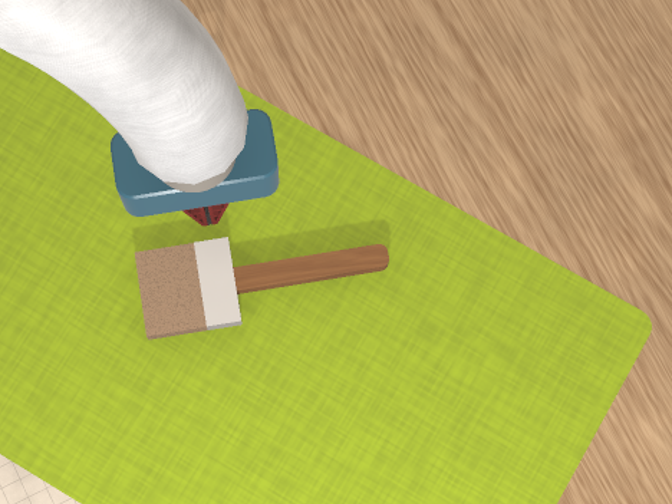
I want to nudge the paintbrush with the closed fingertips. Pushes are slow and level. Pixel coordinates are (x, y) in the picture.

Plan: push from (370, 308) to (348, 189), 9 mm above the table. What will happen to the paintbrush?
It slides, and turns counterclockwise by about 30° (seen from above).
